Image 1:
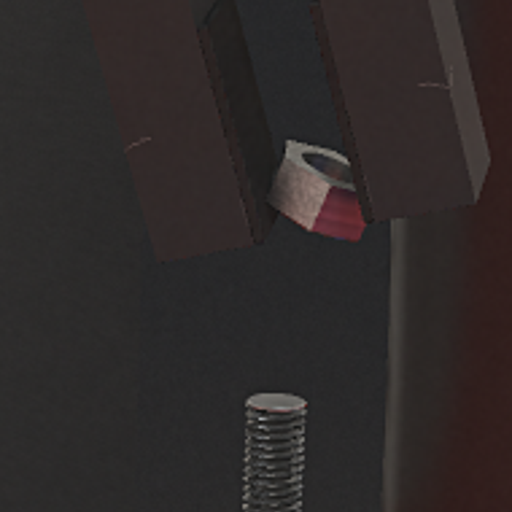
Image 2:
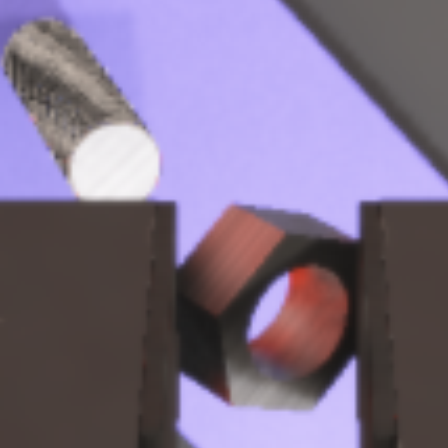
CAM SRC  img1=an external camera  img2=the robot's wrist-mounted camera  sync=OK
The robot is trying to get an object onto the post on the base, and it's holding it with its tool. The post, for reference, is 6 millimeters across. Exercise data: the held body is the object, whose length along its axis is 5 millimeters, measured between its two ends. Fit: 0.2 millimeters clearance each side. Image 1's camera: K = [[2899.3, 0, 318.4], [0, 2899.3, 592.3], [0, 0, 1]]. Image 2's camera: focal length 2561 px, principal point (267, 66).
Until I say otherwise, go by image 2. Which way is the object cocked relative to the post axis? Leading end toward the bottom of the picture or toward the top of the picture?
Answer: up
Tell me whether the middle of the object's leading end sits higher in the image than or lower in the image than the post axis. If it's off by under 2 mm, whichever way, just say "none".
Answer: none
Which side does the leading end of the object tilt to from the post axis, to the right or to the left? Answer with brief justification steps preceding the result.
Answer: Leading end at (241, 290)
10 mm back along its center line: (356, 358)
If it were straight, that would be at (291, 362)
The difference has a component of 70.1 px to the right
At about 19.1 px/mm, that's 70.1 / 19.1 = 3.7 mm
Its rear end leans asin(3.7 / 10) = 22° that way, so its leading end points to the left
Answer: left
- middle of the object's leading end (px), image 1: (312, 215)
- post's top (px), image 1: (276, 400)
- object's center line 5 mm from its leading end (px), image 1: (332, 168)
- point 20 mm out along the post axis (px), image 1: (284, 198)
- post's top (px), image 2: (115, 168)
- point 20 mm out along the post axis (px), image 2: (193, 287)
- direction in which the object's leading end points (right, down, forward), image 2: [-0.60, -0.28, 0.75]
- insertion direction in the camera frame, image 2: [-0.26, -0.28, 0.92]
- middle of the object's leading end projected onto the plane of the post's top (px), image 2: (163, 178)
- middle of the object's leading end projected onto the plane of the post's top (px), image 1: (303, 405)
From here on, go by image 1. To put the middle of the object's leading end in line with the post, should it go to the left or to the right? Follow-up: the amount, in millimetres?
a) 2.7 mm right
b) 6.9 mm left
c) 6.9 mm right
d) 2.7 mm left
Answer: d
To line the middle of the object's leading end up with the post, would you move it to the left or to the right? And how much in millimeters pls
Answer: left, 2.7 mm
